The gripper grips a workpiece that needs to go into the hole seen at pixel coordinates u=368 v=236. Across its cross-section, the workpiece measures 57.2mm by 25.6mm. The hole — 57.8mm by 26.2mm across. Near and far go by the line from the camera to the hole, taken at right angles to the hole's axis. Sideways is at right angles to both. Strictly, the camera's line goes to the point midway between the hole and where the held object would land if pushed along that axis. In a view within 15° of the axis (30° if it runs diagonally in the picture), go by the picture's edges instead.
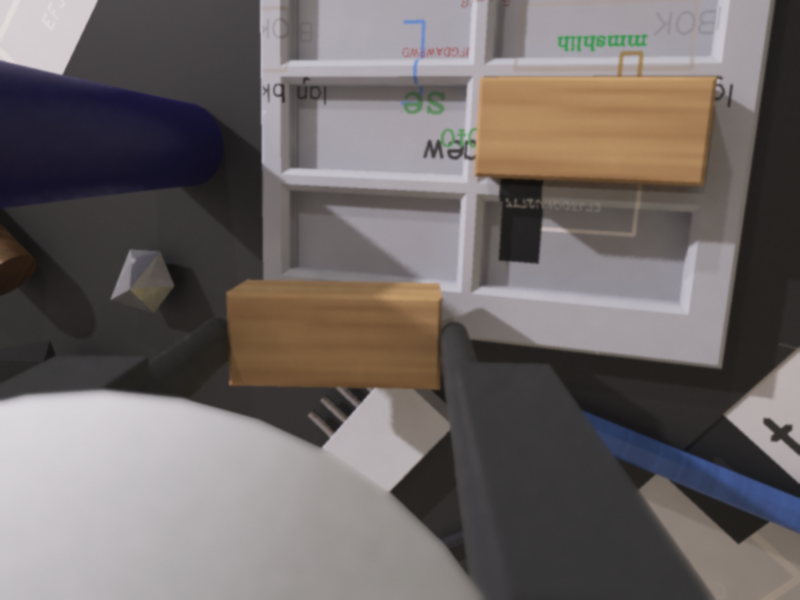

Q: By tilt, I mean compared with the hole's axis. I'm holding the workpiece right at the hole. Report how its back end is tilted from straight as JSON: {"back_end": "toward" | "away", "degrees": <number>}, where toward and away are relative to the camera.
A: {"back_end": "toward", "degrees": 16}

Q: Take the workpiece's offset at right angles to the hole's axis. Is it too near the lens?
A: No

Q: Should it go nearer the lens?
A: Yes

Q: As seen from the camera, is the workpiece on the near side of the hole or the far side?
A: far

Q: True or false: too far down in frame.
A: True

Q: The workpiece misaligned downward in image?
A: Yes
